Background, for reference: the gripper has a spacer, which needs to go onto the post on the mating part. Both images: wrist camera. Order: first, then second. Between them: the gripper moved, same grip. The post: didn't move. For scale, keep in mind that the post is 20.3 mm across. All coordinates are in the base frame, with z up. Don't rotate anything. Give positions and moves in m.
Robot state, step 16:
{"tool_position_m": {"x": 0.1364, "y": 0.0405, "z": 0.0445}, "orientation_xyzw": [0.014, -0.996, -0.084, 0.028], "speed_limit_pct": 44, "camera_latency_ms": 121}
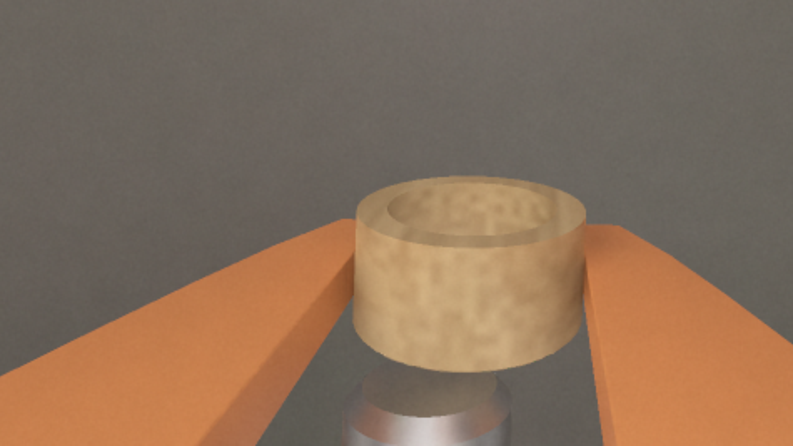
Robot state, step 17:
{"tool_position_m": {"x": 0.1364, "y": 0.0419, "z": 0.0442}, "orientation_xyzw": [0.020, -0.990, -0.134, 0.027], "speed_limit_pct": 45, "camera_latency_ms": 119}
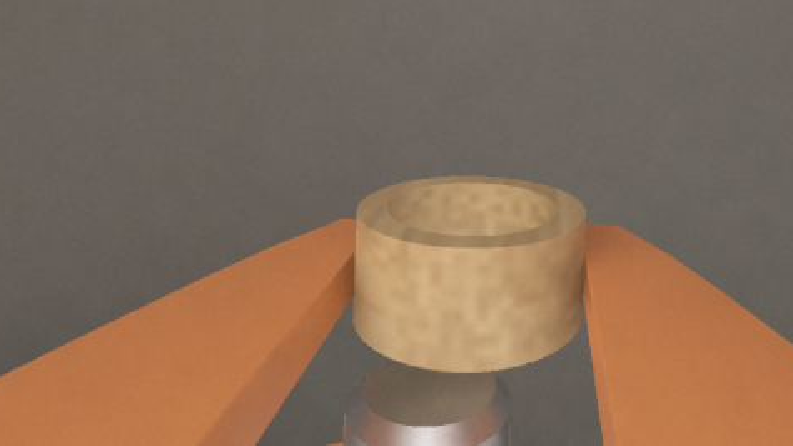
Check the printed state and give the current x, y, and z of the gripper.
{"x": 0.1364, "y": 0.0419, "z": 0.0442}
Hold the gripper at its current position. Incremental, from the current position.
{"x": 0.0000, "y": 0.0000, "z": 0.0000}
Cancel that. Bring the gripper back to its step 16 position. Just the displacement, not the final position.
{"x": 0.0000, "y": -0.0014, "z": 0.0003}
